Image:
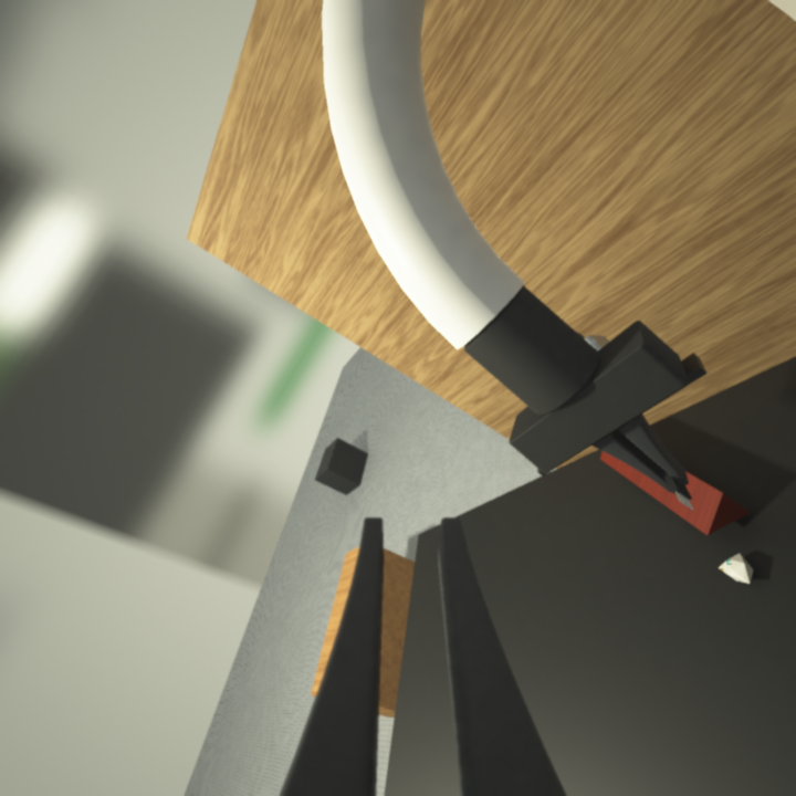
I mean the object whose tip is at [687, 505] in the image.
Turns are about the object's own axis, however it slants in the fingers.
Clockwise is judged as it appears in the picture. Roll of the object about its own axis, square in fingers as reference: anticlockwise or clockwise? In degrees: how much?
4° clockwise

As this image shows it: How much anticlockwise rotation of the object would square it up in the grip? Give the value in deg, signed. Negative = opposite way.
4

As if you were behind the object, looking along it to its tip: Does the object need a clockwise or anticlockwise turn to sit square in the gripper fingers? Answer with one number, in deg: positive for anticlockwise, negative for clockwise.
-4
